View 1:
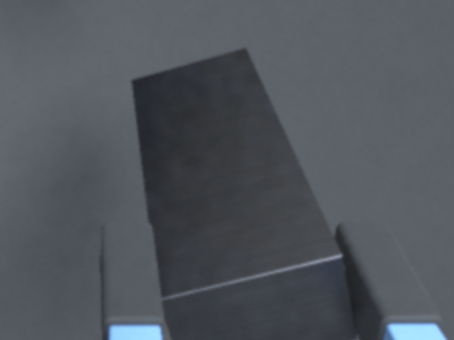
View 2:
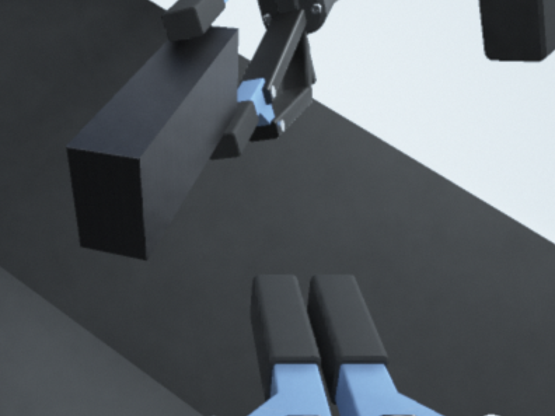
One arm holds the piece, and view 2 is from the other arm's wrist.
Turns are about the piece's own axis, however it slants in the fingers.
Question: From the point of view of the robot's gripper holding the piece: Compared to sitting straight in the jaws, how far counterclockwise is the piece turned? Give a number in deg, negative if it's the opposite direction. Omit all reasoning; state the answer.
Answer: 17
